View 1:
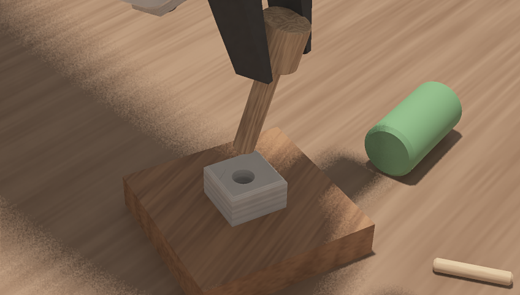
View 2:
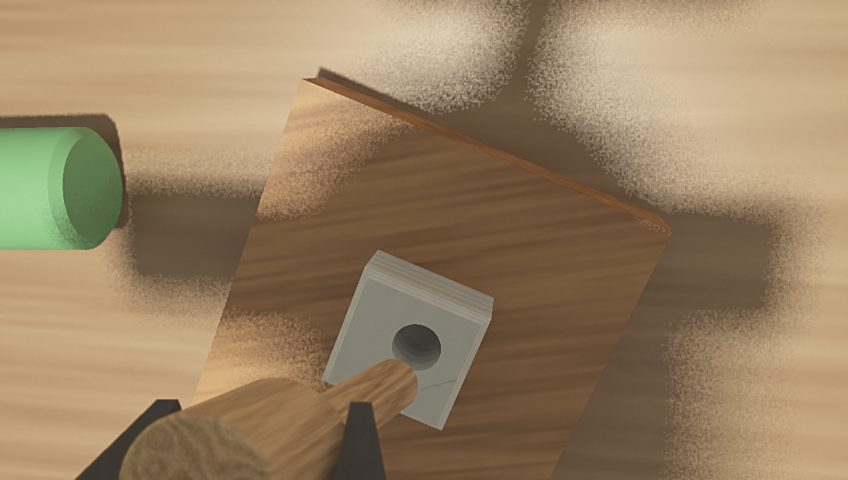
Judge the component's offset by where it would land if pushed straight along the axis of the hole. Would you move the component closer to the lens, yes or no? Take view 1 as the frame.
Yes
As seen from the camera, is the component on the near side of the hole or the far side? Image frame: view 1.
far
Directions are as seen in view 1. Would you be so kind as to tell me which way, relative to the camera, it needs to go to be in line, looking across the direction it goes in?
Toward the camera
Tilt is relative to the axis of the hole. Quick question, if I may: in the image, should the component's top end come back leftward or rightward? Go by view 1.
It should come back 15° leftward.
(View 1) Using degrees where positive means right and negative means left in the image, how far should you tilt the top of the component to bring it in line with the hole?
-15°
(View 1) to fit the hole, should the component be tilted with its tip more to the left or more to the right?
right
